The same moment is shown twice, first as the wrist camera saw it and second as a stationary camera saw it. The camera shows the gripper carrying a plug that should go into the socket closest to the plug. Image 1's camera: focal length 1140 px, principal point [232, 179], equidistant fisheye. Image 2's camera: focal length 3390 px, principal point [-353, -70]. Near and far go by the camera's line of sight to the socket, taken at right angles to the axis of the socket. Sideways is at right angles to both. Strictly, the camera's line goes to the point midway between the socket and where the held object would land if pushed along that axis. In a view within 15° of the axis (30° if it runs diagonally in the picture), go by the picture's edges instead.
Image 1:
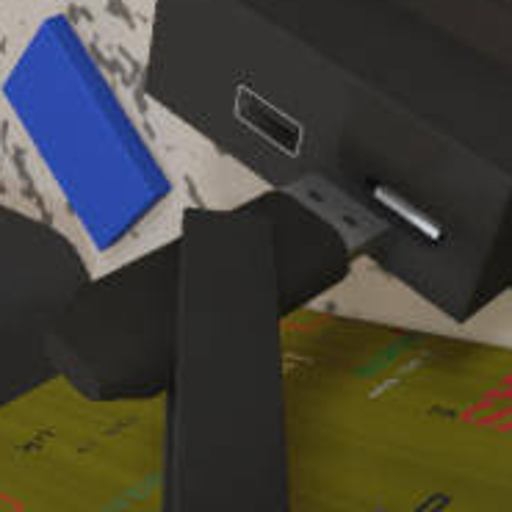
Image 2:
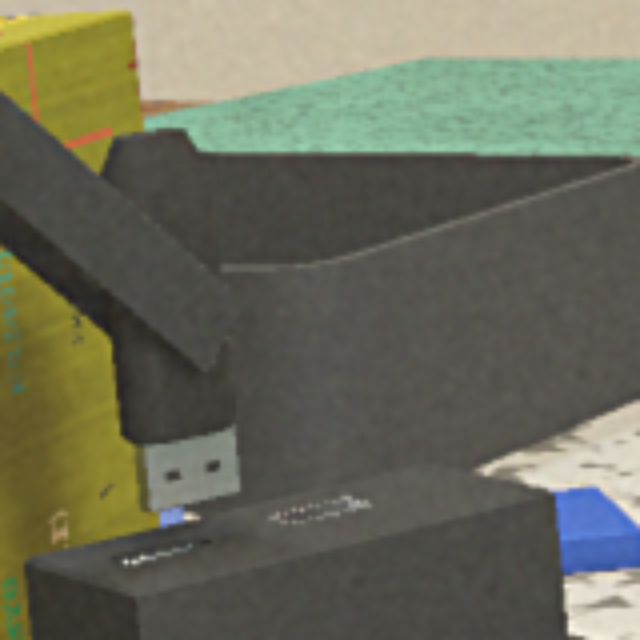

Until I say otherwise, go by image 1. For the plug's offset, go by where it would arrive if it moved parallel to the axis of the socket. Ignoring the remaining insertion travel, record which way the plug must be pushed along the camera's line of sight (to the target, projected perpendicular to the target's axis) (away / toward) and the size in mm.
Toward, 2.9 mm
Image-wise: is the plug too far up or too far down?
Too far up
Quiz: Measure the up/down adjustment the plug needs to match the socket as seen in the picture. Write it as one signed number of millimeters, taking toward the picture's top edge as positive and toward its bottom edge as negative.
-4.4 mm
